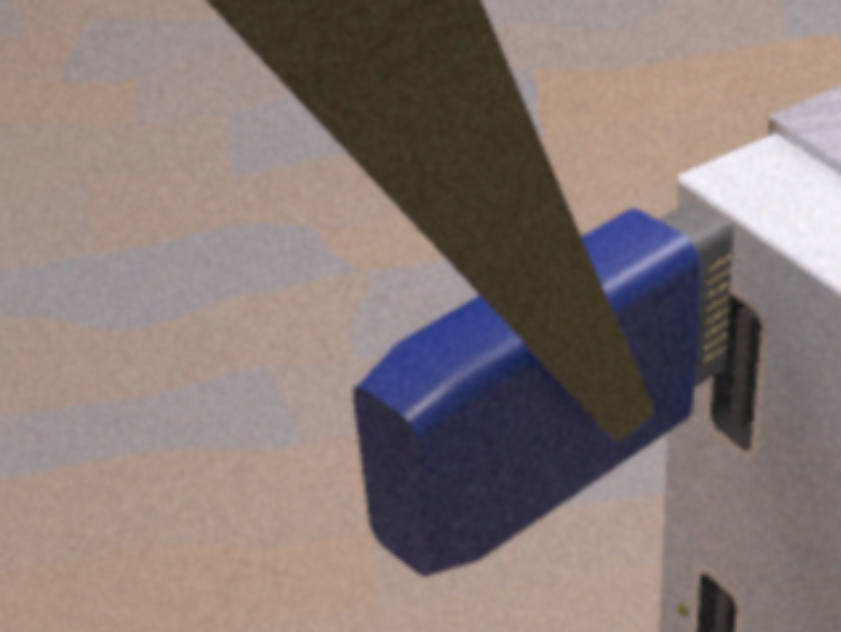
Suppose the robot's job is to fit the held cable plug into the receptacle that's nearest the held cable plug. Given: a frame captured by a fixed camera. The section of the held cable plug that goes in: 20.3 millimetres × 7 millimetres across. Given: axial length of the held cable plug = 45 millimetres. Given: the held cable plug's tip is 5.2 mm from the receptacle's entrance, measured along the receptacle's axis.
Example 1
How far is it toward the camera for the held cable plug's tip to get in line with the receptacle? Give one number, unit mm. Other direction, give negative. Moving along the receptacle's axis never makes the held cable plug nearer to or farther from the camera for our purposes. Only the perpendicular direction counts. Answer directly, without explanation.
-10.4
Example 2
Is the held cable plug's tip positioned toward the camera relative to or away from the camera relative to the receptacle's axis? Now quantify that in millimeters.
toward, 10.4 mm
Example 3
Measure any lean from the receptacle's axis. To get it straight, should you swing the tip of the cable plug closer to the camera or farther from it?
closer
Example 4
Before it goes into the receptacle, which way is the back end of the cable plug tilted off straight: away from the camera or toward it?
The back end is tilted 5° toward the camera.
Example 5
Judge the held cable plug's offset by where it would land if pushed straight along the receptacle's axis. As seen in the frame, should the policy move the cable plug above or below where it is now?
Below
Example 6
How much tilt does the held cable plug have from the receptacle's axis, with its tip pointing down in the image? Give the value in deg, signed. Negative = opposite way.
-5
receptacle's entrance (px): (735,372)
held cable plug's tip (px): (707,287)
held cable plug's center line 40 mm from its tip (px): (434,458)
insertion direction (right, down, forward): [0.78, -0.44, 0.44]
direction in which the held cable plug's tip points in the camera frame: [0.69, -0.51, 0.51]
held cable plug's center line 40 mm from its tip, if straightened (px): (401,431)
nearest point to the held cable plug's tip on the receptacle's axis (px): (701,389)
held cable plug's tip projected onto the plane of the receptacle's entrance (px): (742,270)
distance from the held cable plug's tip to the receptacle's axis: 14.5 mm
